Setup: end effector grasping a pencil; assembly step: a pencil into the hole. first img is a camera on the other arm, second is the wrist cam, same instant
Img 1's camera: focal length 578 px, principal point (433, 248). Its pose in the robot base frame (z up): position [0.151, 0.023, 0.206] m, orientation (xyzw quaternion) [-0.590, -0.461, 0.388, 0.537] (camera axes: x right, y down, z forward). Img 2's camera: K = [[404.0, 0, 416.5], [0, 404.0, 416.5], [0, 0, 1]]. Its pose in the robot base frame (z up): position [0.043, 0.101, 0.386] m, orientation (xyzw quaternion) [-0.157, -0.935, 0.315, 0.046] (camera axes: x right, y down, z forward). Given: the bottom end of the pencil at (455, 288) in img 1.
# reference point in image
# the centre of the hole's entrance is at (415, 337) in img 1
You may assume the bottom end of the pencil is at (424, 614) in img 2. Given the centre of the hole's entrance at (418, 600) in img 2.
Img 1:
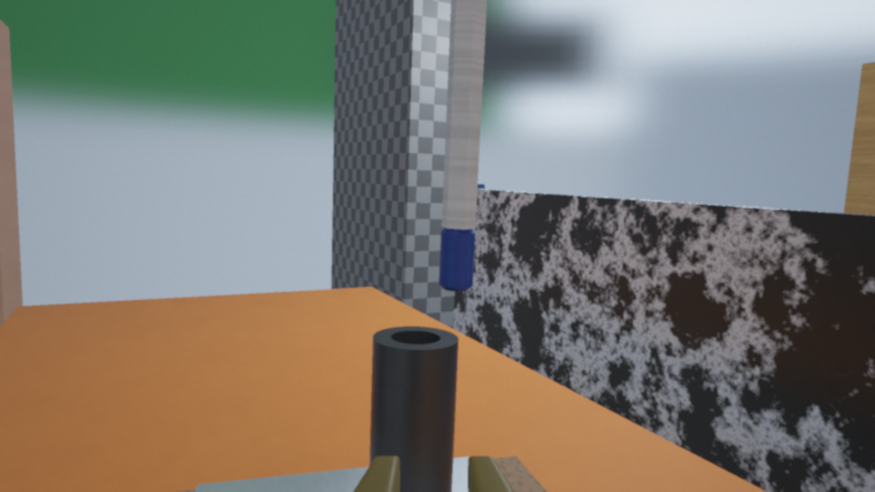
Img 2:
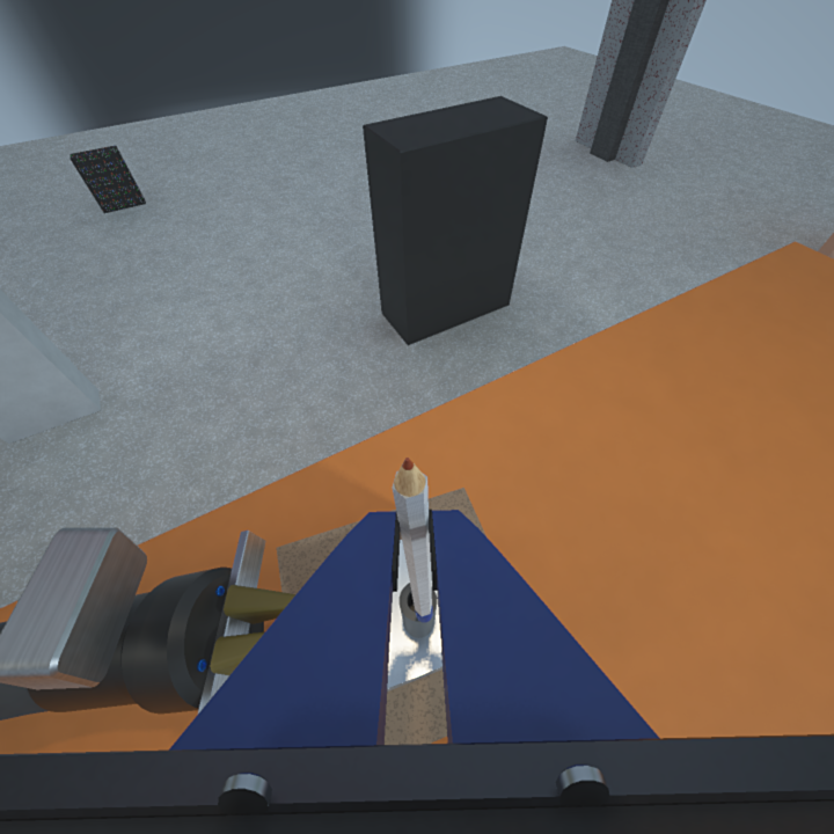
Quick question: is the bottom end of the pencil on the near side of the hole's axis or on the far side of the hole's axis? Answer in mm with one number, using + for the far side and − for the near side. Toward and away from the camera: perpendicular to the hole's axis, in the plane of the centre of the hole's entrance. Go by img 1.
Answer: +2.7

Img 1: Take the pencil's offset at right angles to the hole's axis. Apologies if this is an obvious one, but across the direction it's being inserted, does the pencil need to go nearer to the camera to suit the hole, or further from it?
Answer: nearer

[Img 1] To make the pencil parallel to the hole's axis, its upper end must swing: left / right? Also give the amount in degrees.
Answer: 0°

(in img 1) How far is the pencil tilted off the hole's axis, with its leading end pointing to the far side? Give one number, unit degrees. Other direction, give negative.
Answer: +1

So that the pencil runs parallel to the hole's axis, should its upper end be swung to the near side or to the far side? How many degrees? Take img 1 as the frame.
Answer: Far side, 1°

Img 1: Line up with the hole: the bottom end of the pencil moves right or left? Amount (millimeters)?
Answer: Left, 8.5 mm

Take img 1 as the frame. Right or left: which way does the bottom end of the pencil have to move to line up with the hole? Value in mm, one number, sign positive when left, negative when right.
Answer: +8.5
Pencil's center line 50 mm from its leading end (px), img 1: (466, 58)
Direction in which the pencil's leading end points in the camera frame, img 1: [-0.04, 0.99, 0.15]
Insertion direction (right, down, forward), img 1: [-0.04, 0.99, 0.12]
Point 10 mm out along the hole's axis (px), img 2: (417, 595)
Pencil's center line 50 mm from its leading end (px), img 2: (421, 585)
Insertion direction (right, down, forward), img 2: [0.01, 0.60, 0.80]
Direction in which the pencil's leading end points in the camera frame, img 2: [0.04, 0.60, 0.80]
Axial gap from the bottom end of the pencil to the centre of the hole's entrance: 10.8 mm
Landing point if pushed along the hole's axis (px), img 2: (424, 618)
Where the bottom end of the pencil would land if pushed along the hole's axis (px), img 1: (453, 335)
